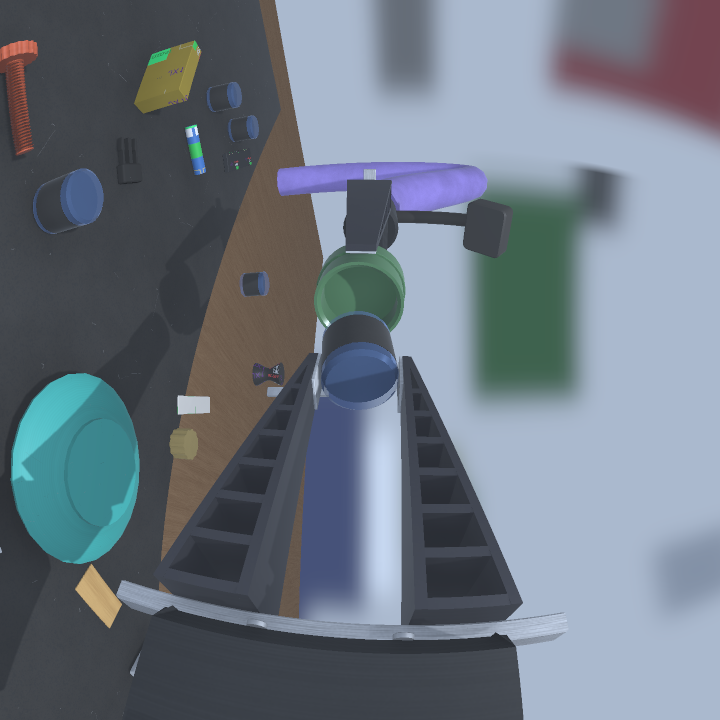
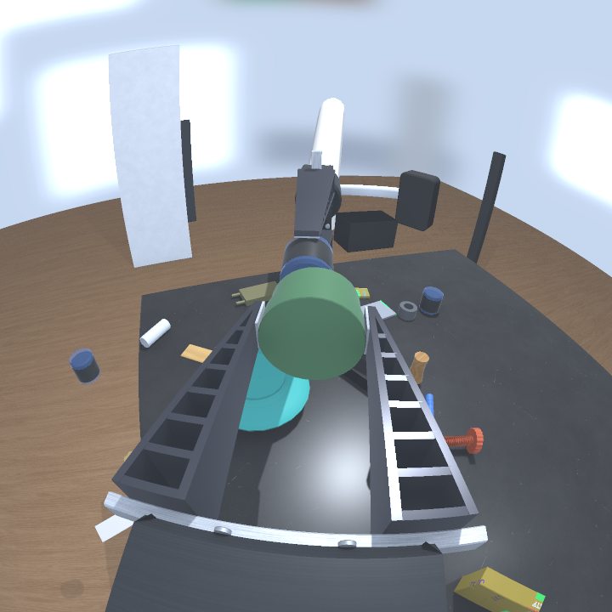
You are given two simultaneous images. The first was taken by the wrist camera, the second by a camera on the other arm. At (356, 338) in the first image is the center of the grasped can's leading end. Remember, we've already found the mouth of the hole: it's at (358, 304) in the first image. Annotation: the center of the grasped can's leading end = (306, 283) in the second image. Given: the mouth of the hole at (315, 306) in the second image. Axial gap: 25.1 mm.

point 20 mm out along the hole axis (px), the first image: (356, 321)
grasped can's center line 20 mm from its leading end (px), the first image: (358, 362)
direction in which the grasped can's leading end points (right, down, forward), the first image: [-0.07, -0.61, 0.79]
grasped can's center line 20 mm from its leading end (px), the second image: (307, 265)
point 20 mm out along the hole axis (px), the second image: (317, 288)
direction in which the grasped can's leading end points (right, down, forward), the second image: [-0.04, 0.67, -0.74]
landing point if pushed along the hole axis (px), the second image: (302, 305)
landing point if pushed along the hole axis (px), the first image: (359, 316)
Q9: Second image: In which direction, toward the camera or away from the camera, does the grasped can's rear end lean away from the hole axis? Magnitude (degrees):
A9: 7° toward
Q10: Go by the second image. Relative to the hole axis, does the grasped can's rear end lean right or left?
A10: left
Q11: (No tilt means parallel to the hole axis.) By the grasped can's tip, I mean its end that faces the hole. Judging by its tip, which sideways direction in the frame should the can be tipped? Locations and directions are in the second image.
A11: Left
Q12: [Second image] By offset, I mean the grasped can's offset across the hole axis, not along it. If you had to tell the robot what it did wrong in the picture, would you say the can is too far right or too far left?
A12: I'd say it's too far left.
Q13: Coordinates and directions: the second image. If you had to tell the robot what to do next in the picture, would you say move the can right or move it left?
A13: I'd say move it right.
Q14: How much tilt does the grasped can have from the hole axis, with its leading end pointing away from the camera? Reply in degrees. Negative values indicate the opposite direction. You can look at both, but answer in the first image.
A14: -2
